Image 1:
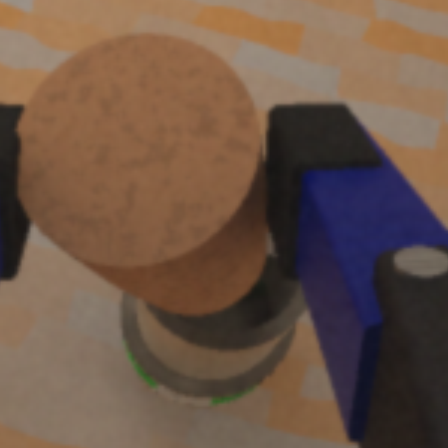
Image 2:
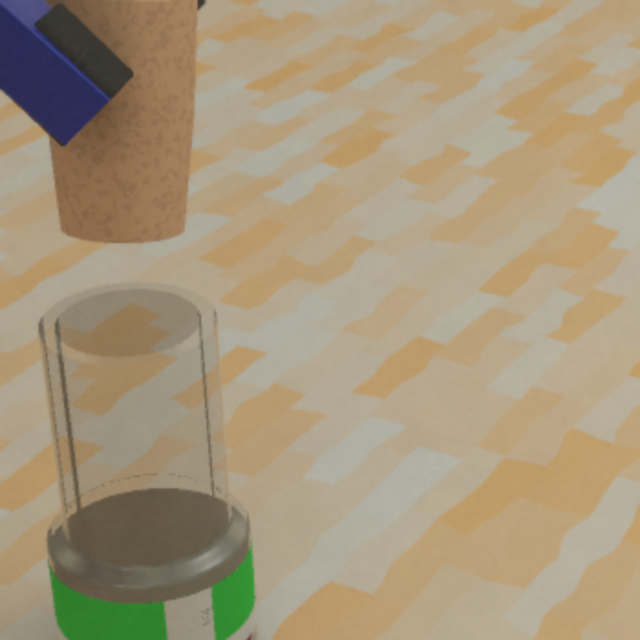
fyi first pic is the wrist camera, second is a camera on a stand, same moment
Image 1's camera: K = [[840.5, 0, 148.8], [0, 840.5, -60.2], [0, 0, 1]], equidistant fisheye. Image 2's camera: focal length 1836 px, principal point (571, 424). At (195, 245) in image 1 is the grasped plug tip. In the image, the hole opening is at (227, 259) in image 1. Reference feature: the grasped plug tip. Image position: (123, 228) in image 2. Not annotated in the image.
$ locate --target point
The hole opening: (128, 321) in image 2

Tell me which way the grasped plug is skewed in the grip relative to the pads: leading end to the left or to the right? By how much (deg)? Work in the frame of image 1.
right, 12°
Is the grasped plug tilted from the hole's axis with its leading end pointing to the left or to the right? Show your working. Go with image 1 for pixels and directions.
Leading end at (195, 245)
30 mm back along its center line: (156, 182)
If it were straight, that would be at (207, 179)
The difference has a component of 51.3 px to the left
At about 8.26 px/mm, that's 51.3 / 8.26 = 6.2 mm
Its top leans asin(6.2 / 30) = 12° that way, so its leading end points to the right
Final answer: right
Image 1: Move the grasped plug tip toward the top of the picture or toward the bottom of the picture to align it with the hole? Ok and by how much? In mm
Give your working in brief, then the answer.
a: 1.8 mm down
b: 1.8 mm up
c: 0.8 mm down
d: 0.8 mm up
Leading end at (195, 245), hole at (227, 259)
Gap along the axis ≈ 15.9 mm
Pushed straight in, it lands at (190, 270)
Its miss has a component of 10.1 px toward the bottom of the picture
Scale that way ≈ 5.53 px/mm
Offset = 10.1 / 5.53 = 1.8 mm
Final answer: b
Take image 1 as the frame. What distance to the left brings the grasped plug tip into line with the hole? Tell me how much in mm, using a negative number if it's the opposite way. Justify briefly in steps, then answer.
Leading end at (195, 245), hole at (227, 259)
Gap along the axis ≈ 15.9 mm
Pushed straight in, it lands at (190, 270)
Its miss has a component of 37.2 px to the left
Scale that way ≈ 5.84 px/mm
Offset = 37.2 / 5.84 = 6.4 mm
Final answer: -6.4
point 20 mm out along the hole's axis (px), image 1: (238, 226)
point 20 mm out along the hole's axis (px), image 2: (118, 223)
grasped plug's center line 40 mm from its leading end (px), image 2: (118, 7)
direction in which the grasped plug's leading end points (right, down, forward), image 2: [-0.06, 0.94, 0.34]
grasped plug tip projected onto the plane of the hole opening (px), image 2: (130, 305)
